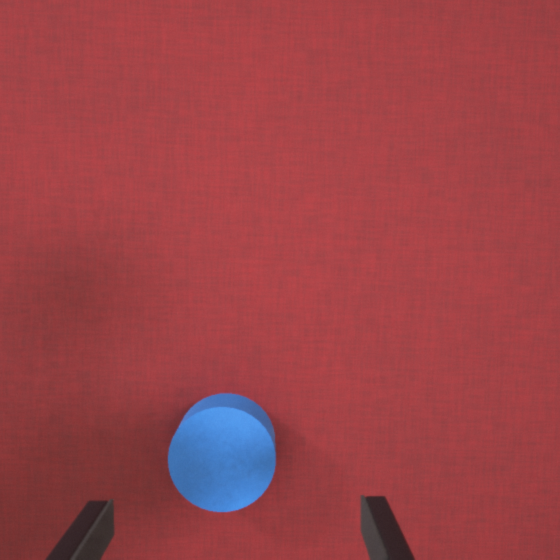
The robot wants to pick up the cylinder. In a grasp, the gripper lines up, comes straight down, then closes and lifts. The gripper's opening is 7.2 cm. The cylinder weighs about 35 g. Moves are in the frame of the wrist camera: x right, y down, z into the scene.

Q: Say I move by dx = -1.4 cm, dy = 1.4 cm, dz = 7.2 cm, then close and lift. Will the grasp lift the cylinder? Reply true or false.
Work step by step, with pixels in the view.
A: Open fingertips: (141, 464) and (301, 462)
Their height above the table: 2.3 cm
Way in: clear.
Between the pads: nothing. They close 0.3 cm short of it.
Answer: false

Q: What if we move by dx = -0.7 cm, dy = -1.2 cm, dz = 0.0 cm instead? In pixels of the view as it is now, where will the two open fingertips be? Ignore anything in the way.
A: (90, 475) and (336, 471)

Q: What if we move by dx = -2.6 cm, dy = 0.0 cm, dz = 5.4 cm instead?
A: (97, 449) and (273, 446)
